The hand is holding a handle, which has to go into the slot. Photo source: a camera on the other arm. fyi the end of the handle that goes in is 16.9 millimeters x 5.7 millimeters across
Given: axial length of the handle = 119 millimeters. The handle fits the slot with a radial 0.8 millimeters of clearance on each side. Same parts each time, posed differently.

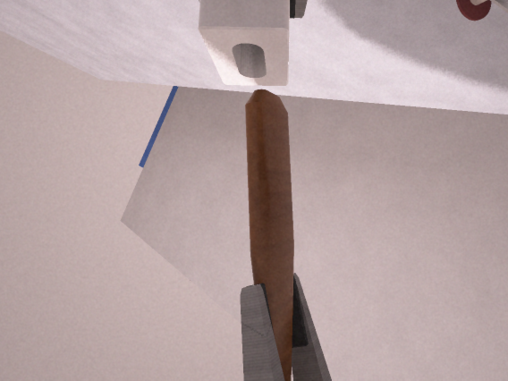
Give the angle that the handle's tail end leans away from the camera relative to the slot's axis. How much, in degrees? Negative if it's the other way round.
4

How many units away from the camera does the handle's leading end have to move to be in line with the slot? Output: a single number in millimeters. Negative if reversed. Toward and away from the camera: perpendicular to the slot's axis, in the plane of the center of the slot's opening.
-5

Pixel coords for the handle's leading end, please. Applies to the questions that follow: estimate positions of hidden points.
(267, 94)

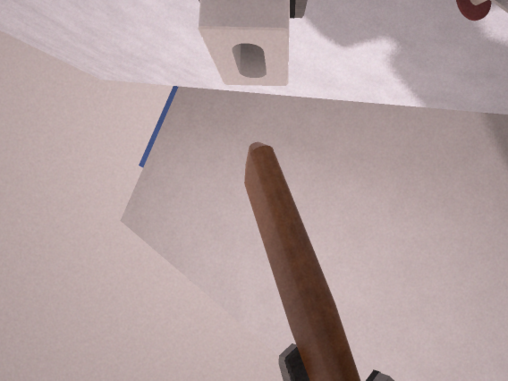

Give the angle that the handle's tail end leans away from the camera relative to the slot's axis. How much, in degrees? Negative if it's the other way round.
-27

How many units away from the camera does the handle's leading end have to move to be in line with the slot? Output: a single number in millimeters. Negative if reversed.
-5

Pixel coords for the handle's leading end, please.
(253, 155)

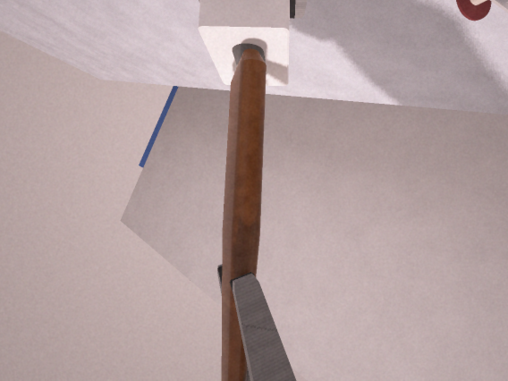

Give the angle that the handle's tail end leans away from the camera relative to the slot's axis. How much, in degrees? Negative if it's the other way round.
0

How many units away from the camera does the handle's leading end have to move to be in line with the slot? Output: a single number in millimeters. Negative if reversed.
5

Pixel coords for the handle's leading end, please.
(248, 59)

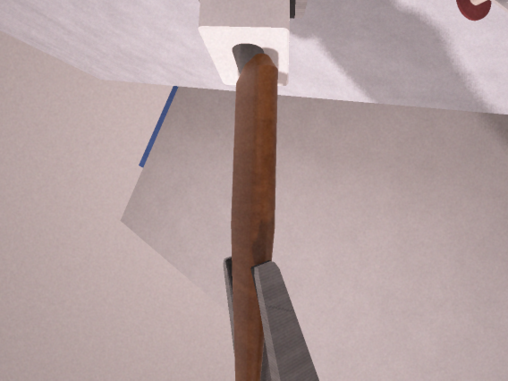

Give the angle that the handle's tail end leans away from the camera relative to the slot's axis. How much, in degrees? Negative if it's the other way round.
3

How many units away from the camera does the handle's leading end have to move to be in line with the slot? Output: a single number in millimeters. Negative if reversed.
1

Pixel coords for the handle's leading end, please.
(256, 61)

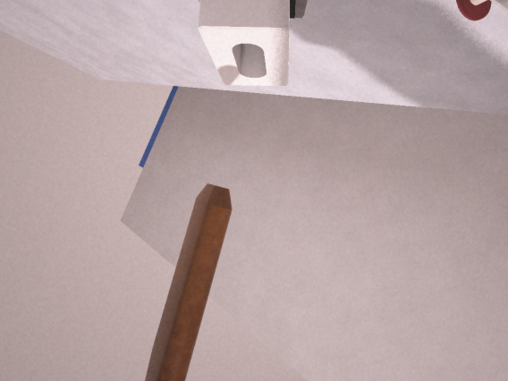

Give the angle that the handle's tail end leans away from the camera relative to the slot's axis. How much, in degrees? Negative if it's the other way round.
5

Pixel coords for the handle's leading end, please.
(217, 186)

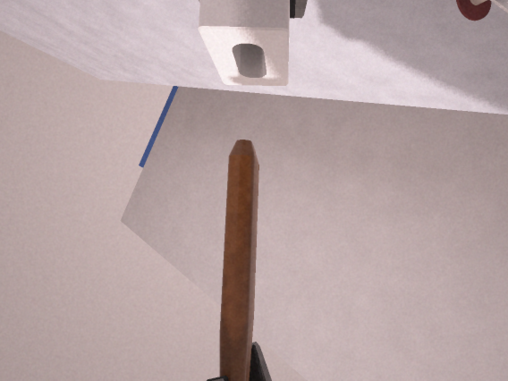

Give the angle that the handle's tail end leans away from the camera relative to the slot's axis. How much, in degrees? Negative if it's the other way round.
0

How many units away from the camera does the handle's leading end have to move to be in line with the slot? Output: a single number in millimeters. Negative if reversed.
1

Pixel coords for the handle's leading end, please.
(245, 144)

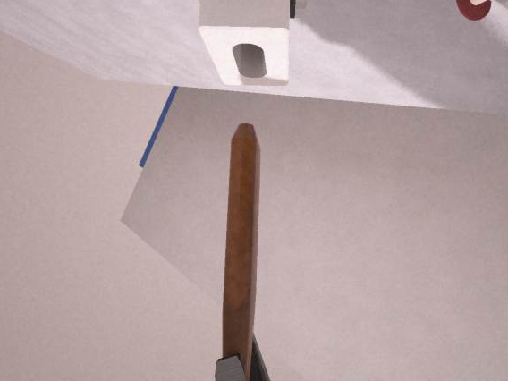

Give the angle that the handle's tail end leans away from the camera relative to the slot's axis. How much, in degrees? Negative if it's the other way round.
0

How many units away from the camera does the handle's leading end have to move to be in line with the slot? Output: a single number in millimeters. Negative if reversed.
0

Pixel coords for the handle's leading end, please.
(247, 129)

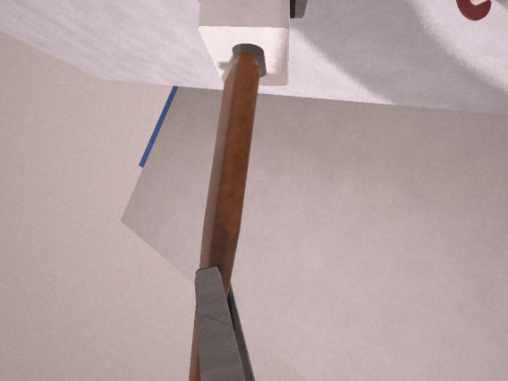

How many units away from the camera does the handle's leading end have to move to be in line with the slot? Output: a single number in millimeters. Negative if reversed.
2

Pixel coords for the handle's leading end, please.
(243, 60)
